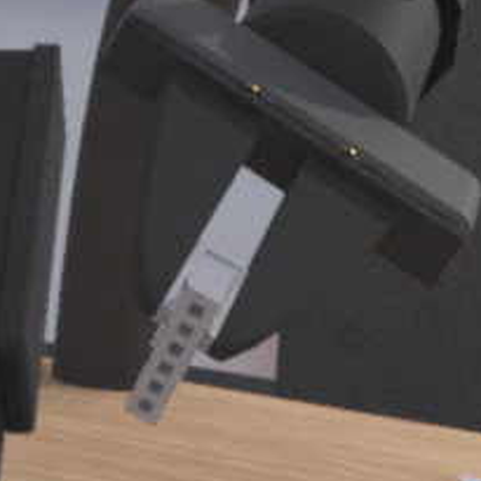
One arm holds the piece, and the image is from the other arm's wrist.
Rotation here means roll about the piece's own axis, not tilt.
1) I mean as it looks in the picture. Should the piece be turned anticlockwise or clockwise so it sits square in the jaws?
Clockwise
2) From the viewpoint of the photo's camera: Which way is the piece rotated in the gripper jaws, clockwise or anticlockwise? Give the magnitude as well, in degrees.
Anticlockwise, 5.2°
